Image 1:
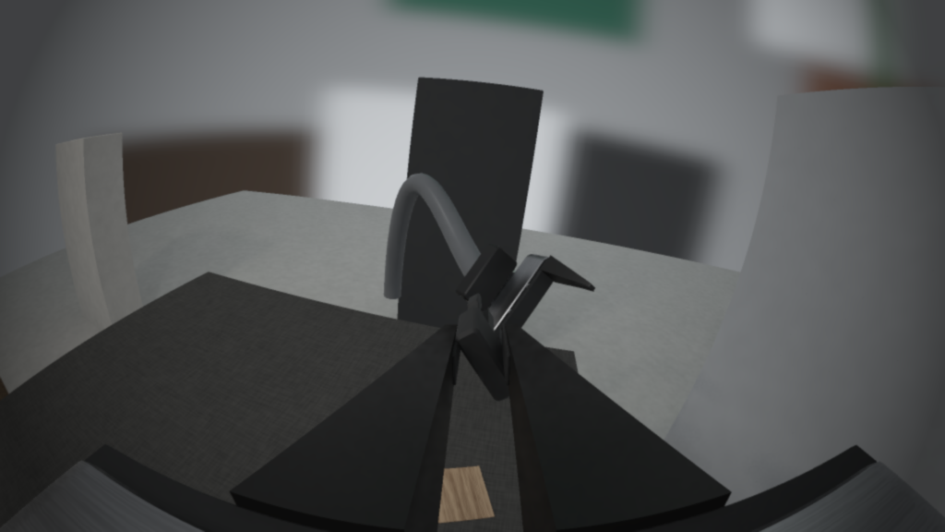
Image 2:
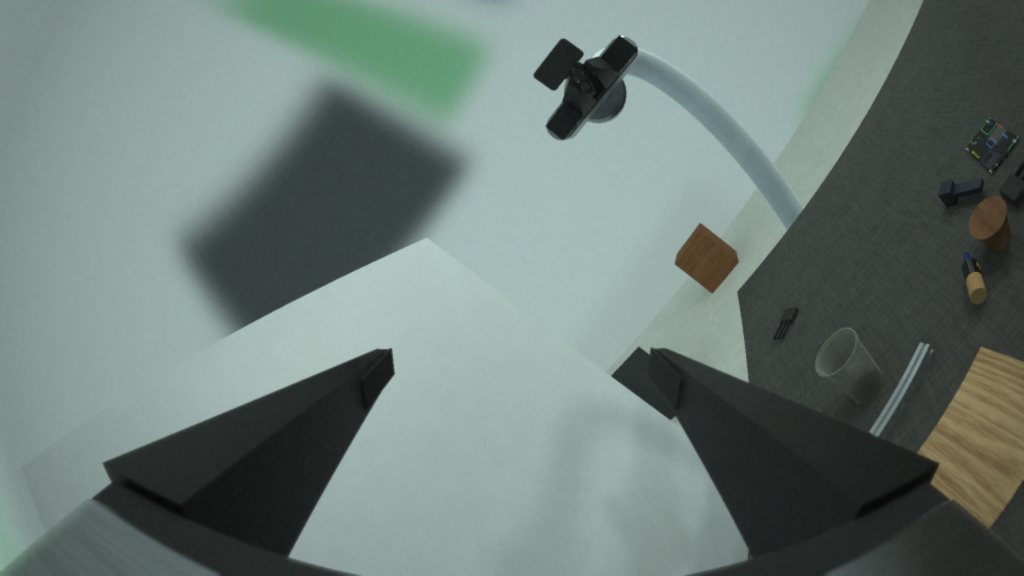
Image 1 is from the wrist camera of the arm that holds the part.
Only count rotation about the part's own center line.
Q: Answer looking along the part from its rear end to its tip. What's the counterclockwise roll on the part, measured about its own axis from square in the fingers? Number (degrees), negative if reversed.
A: 30
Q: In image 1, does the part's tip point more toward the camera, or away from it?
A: Away
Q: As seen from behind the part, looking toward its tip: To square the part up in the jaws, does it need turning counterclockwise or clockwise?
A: Clockwise
